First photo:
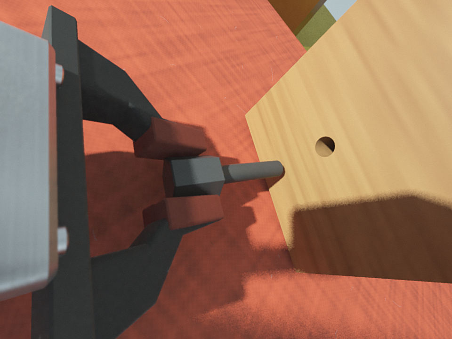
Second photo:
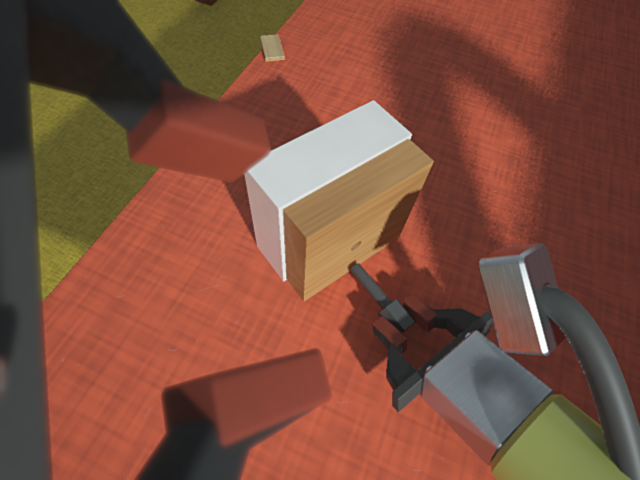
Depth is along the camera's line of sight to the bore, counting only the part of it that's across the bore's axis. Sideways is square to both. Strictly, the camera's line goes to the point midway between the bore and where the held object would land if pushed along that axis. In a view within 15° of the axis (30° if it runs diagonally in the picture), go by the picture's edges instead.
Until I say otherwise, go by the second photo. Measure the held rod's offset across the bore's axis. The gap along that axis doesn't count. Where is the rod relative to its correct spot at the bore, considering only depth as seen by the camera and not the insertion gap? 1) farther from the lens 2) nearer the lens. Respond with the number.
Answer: 1

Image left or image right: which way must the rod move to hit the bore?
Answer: Image right

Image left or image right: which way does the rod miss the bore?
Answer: Image left

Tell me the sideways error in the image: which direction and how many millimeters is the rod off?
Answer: Left, 10.5 mm

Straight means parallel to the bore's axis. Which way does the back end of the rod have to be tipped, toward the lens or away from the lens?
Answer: Toward the lens

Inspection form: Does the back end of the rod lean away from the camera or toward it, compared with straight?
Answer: The back end leans 3.2° away from the camera.
